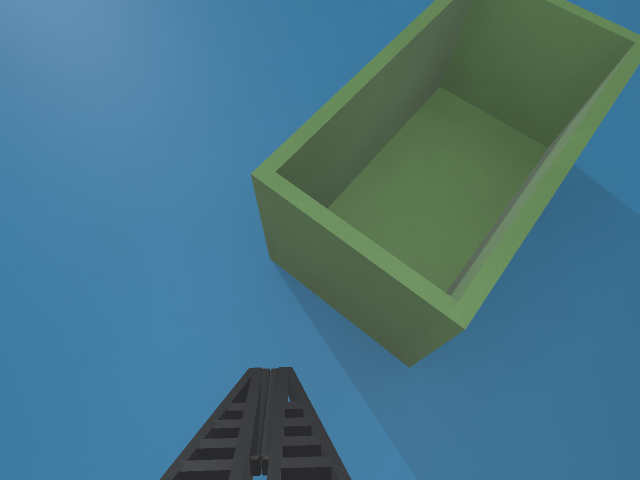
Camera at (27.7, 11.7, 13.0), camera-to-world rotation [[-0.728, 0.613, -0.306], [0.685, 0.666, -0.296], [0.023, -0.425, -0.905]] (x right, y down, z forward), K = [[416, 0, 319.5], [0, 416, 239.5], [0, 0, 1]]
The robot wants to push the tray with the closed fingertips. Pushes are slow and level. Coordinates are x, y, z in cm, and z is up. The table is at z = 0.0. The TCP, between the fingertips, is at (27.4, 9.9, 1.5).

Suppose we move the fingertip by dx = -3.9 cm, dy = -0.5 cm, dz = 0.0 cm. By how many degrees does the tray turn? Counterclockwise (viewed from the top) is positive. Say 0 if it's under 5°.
0

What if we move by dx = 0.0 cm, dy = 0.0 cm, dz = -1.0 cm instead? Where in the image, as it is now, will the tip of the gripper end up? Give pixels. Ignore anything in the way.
(274, 380)

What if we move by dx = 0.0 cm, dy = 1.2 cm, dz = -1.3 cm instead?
(302, 413)
